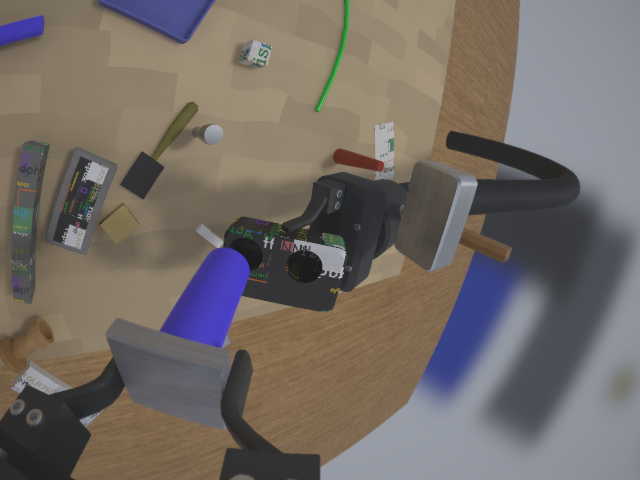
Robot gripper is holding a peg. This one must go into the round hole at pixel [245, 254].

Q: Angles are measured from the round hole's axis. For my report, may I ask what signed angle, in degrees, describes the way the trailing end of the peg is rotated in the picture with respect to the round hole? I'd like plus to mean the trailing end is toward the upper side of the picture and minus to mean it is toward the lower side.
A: -5°

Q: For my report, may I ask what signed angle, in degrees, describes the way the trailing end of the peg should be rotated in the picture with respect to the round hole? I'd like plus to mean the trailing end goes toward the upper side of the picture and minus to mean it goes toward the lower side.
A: +5°

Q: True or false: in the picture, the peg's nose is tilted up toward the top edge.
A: True

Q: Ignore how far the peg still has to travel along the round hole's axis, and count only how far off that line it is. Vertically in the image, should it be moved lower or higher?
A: Lower

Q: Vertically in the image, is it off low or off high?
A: High

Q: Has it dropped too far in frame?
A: No

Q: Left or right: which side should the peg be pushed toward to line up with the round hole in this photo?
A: left
